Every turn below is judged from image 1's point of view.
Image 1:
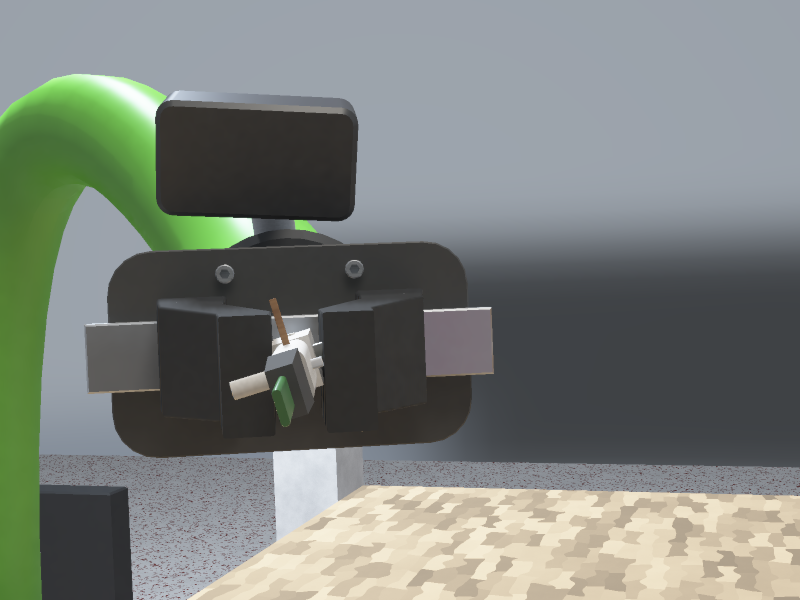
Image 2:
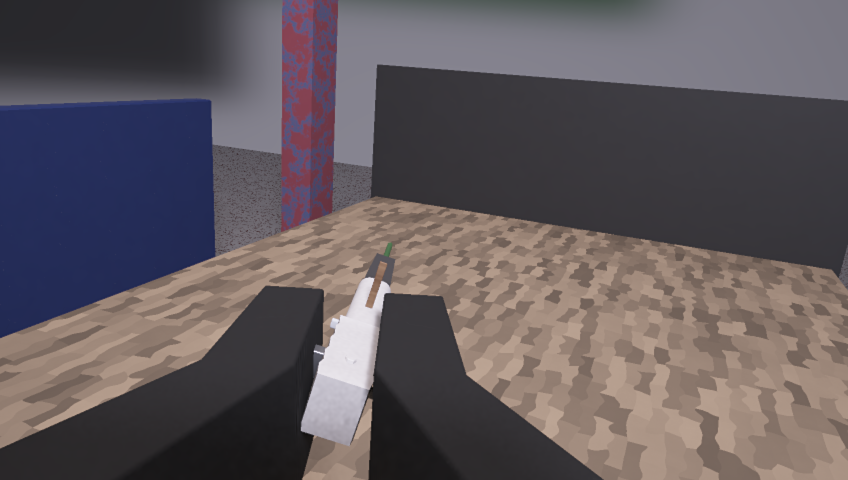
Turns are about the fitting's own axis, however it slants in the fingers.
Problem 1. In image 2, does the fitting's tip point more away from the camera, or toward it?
away
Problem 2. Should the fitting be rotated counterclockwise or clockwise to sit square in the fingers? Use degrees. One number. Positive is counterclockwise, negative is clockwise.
-15
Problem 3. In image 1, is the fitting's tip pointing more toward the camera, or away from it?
toward
